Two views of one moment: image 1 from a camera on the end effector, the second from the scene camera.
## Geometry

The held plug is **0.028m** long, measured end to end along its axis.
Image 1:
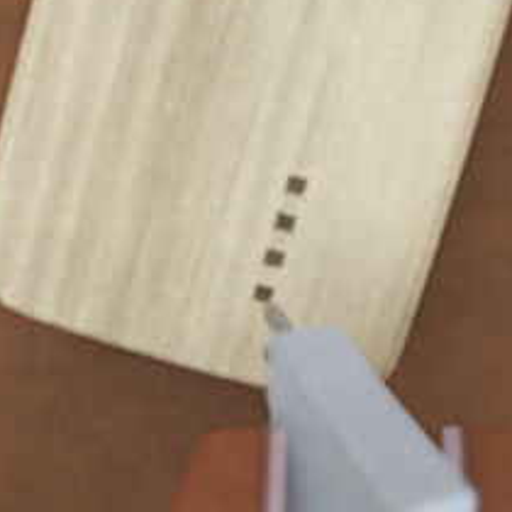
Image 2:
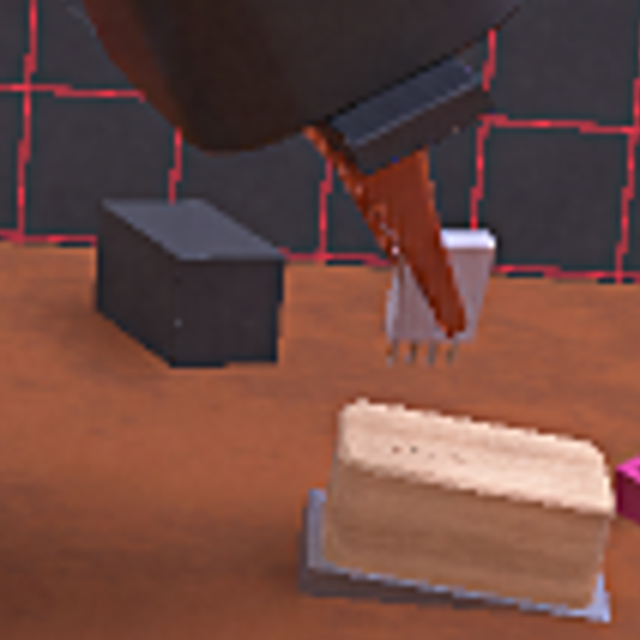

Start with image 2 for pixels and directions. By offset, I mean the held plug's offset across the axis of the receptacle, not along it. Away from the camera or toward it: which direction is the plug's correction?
Away from the camera.
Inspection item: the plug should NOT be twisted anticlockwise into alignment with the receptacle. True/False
True
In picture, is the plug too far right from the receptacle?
No
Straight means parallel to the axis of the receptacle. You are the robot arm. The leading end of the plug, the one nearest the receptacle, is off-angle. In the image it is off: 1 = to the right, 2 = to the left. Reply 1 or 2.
2
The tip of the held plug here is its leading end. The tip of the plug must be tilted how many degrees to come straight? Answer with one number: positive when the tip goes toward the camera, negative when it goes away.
+21.5°
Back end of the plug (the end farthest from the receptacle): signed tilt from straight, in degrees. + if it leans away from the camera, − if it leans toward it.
-21.5°
